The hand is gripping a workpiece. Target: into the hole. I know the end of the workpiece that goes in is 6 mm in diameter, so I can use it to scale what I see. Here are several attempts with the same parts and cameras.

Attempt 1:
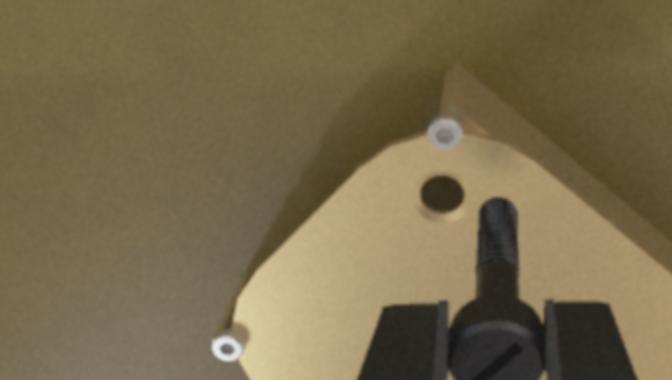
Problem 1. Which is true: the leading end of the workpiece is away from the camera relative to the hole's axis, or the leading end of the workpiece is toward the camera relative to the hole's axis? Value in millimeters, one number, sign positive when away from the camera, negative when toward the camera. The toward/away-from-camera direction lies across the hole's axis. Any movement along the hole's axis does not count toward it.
-4.0
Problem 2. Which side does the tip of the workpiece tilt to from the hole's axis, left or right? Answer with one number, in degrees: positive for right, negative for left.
-0.2
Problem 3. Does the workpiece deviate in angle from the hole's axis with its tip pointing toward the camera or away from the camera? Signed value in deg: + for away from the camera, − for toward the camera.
0.2
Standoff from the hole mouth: 8.8 mm

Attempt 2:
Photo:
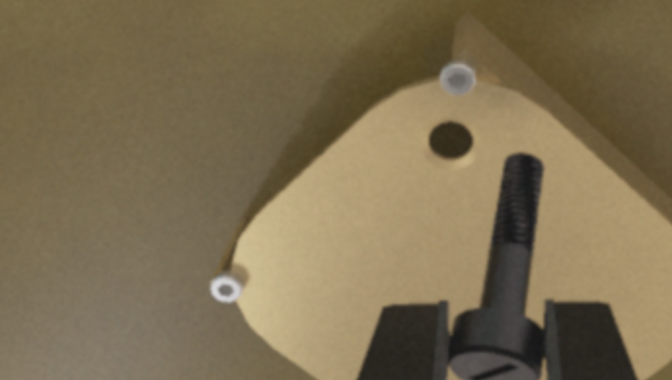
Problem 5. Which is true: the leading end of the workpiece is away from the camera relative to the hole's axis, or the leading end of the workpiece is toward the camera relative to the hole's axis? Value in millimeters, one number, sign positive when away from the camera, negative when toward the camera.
-4.4
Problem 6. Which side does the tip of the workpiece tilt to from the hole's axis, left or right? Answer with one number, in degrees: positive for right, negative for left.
8.6
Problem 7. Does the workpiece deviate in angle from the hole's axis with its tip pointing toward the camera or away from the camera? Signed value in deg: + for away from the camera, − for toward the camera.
-21.5
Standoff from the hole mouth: 12.3 mm

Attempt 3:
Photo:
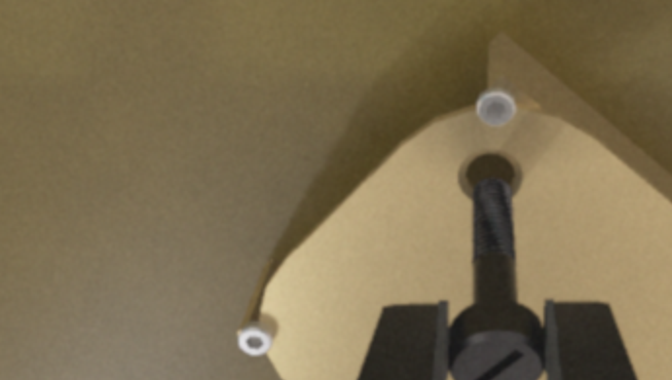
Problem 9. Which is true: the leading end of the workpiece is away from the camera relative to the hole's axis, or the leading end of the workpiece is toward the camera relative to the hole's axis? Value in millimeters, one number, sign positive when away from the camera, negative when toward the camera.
2.2
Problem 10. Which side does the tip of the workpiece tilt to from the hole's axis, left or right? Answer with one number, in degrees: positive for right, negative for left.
-1.1
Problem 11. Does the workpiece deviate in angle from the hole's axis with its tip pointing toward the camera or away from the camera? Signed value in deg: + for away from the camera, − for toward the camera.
-6.9
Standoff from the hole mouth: 0.5 mm

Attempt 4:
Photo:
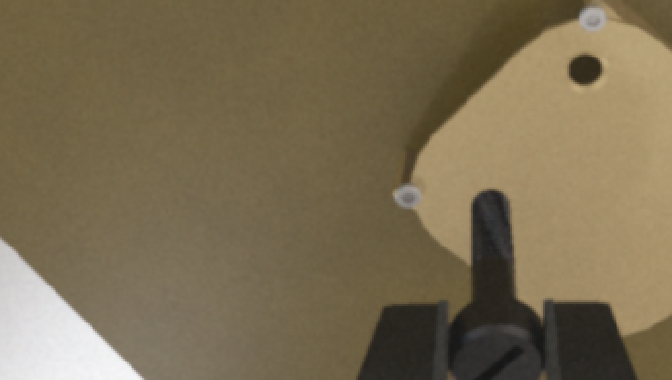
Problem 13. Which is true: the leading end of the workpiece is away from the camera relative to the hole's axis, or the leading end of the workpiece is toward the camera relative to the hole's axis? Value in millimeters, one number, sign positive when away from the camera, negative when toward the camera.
-4.5
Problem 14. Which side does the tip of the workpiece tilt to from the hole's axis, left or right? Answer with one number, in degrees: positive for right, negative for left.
-0.8
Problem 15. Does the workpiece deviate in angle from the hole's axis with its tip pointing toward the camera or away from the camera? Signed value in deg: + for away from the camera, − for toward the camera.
-1.0
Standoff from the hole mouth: 45.4 mm

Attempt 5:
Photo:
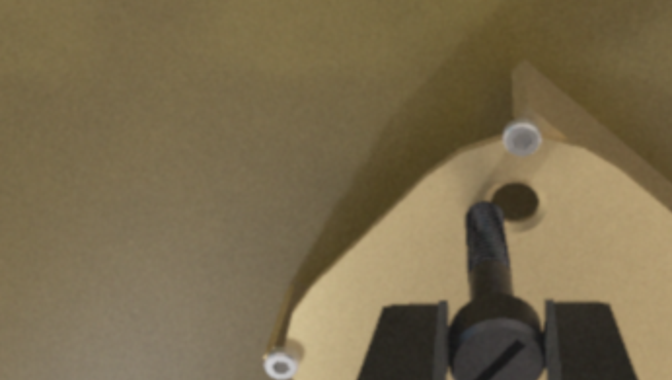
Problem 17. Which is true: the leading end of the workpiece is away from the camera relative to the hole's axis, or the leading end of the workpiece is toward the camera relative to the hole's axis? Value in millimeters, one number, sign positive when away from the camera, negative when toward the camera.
1.6
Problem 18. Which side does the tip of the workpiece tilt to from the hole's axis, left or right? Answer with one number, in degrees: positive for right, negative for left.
-3.8
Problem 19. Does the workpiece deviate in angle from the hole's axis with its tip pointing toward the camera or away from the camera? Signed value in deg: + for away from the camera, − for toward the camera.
3.5
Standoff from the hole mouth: 0.4 mm

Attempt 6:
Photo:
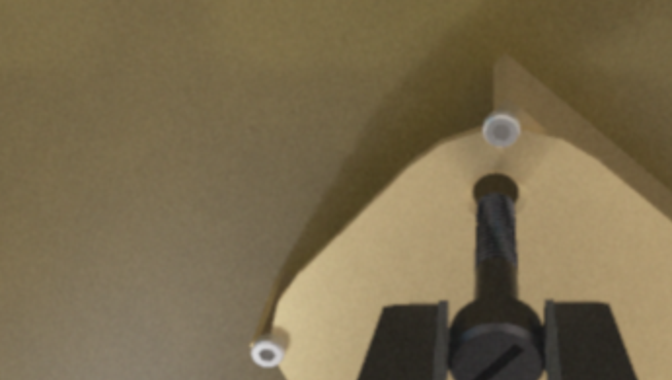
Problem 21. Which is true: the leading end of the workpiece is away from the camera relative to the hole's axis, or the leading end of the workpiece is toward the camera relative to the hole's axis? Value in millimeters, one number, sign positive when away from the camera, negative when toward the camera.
0.0
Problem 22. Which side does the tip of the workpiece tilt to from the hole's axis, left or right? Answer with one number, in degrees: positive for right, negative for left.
0.0
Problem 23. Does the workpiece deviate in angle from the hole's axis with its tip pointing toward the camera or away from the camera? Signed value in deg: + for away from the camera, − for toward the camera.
0.0
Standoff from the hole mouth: 3.0 mm

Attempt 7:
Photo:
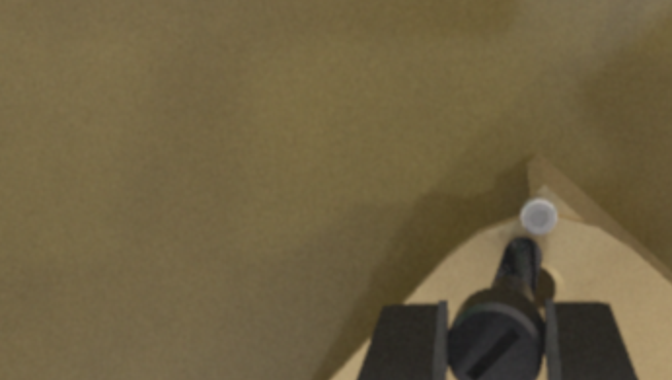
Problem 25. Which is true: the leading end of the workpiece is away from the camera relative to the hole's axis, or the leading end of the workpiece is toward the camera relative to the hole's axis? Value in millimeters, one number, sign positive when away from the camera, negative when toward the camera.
-6.1
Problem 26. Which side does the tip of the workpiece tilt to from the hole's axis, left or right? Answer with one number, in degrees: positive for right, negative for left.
8.5
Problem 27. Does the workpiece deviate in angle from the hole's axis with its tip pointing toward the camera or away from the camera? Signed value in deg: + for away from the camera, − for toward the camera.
4.4
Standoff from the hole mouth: 0.6 mm

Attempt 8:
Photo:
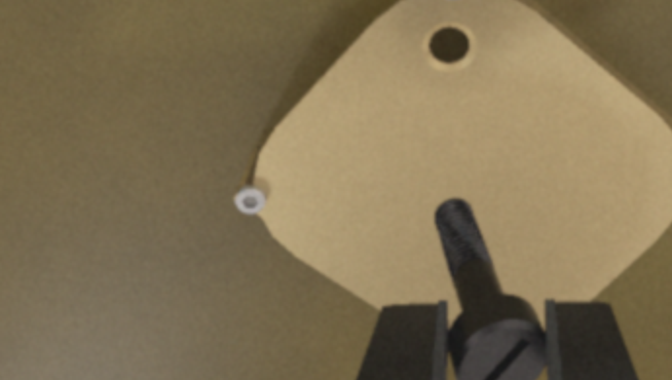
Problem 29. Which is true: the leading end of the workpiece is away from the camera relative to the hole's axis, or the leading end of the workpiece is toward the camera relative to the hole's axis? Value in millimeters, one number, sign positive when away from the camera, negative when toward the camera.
13.7
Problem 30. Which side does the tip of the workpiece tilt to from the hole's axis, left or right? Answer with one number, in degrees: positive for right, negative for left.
-10.0
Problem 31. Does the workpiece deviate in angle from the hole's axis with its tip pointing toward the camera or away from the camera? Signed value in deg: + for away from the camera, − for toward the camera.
0.4
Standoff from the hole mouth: 29.0 mm
